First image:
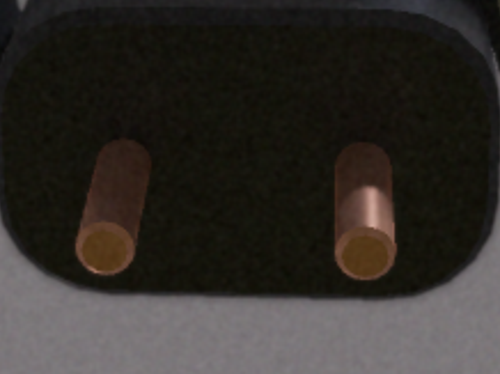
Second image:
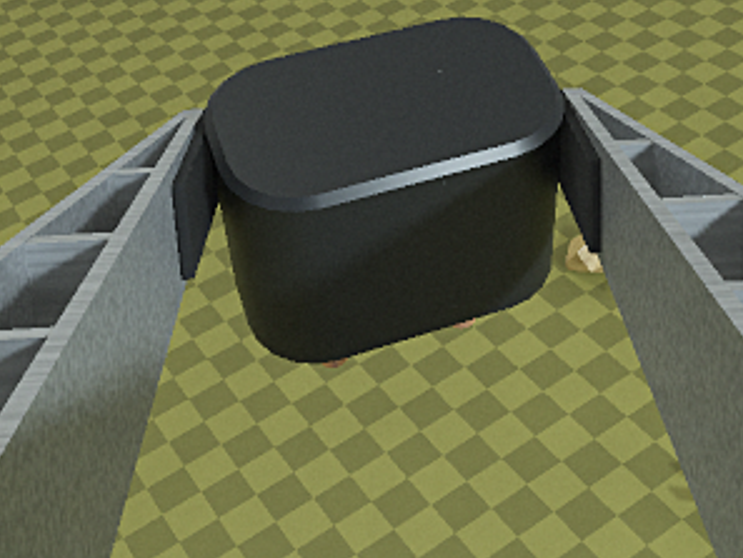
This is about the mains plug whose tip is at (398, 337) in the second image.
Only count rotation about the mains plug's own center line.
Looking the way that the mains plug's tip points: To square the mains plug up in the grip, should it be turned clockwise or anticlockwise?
clockwise
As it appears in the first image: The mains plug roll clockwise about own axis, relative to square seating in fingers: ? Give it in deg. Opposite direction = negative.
16
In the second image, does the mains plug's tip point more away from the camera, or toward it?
away
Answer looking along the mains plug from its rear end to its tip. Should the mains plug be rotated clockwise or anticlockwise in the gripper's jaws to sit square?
clockwise
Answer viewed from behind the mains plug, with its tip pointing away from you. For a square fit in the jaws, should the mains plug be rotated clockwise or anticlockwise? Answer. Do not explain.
clockwise
